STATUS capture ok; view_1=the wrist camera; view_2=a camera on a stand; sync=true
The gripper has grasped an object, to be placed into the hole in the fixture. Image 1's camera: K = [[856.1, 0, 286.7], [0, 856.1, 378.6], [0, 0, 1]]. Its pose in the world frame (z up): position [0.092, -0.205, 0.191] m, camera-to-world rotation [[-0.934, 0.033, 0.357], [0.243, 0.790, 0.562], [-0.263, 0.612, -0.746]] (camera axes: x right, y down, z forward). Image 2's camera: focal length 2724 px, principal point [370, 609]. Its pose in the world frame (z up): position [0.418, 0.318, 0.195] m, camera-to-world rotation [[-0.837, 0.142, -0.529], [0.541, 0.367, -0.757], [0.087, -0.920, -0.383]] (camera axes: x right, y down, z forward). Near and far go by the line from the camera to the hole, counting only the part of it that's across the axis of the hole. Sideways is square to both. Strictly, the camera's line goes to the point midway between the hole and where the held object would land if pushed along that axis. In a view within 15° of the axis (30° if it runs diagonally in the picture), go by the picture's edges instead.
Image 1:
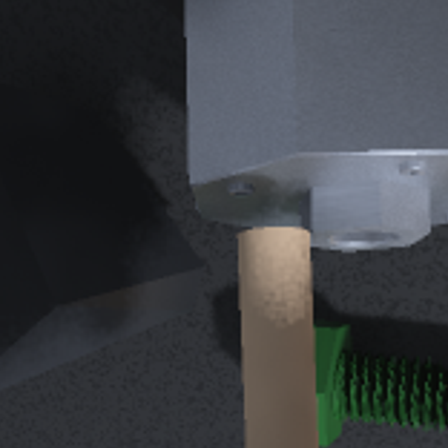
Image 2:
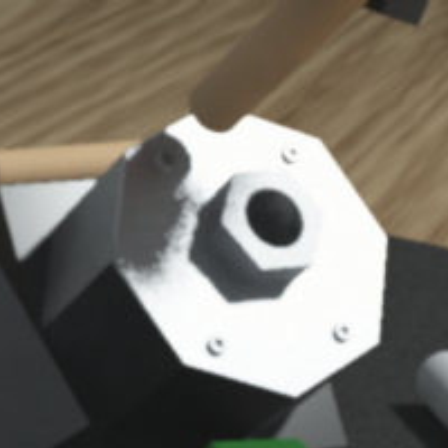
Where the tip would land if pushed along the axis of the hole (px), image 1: [273, 218]
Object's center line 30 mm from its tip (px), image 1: [281, 423]
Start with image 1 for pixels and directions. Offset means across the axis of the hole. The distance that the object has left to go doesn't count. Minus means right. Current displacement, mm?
15 mm
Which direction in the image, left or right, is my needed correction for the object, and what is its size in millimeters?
Right, 15 mm
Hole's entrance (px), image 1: [363, 239]
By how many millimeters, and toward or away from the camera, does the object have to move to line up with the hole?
19 mm away from the camera.
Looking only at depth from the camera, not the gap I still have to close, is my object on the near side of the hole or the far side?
It's on the near side.
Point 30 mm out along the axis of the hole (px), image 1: [368, 405]
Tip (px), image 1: [273, 234]
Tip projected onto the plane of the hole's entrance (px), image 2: [208, 114]
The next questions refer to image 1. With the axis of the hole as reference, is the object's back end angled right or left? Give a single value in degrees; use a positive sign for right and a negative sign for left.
1
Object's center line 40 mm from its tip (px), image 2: [308, 15]
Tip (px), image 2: [214, 108]
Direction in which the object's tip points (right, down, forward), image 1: [-0.04, -1.00, 0.03]
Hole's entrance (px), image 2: [274, 217]
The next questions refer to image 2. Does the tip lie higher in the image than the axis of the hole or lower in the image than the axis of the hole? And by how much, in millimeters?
Higher, 24 mm
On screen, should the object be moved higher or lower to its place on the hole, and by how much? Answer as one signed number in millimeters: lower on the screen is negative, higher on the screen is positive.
-24 mm
